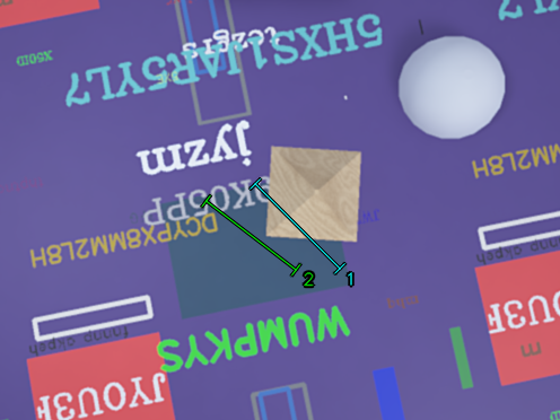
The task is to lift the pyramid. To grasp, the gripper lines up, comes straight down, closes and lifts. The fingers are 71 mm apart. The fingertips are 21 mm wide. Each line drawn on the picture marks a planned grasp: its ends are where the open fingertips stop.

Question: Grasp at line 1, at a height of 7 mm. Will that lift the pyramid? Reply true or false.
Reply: false
